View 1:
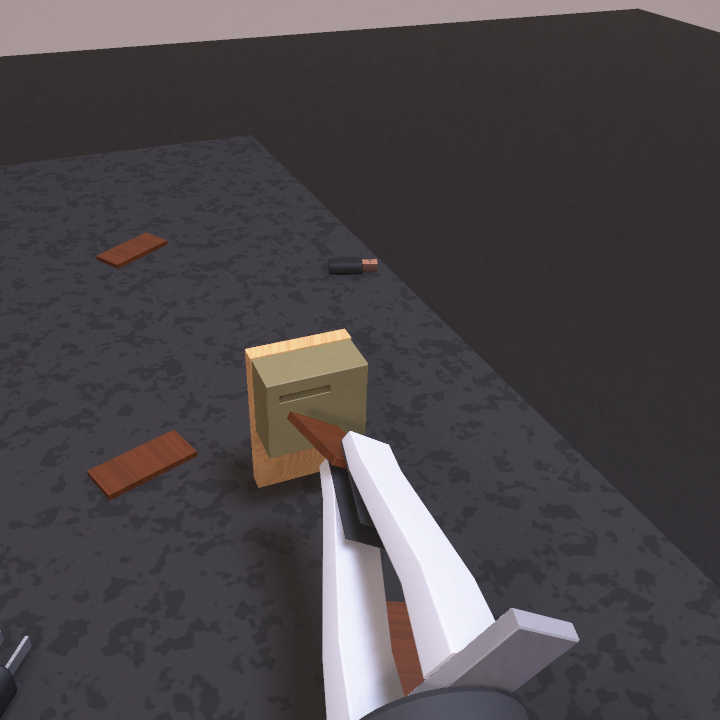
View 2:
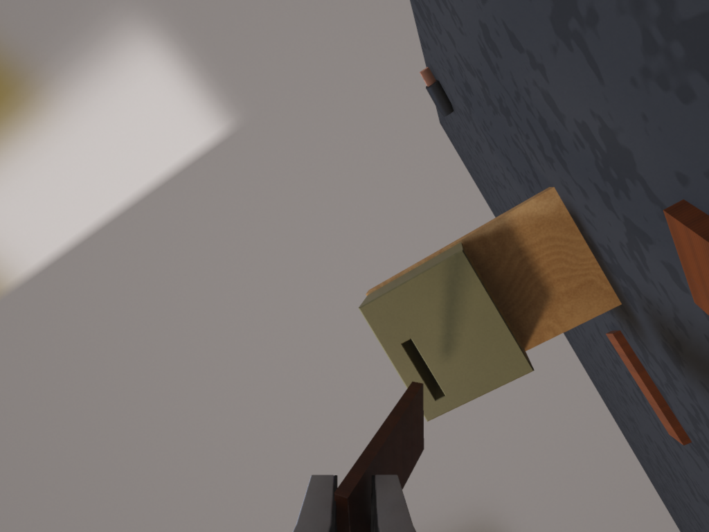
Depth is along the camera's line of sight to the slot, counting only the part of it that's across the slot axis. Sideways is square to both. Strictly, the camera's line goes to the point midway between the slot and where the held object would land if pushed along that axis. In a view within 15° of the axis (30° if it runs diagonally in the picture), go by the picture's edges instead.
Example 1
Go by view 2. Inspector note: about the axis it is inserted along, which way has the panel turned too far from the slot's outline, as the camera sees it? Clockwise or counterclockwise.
clockwise
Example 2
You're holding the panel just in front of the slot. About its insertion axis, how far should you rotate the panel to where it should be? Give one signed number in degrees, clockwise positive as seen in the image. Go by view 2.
-31°
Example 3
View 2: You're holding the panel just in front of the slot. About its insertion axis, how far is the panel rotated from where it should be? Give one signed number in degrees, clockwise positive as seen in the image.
+31°
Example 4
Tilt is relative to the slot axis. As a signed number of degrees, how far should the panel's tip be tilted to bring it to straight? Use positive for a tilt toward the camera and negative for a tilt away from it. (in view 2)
-10°
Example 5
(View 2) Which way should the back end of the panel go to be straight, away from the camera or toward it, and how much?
Toward the camera, 10 degrees.
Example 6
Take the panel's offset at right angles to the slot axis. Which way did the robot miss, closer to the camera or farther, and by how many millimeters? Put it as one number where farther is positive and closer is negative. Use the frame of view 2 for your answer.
+6 mm
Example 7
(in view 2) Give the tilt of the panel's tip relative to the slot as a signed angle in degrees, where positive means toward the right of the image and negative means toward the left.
+15°
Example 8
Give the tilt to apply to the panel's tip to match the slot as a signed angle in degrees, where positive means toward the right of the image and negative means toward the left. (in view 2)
-15°
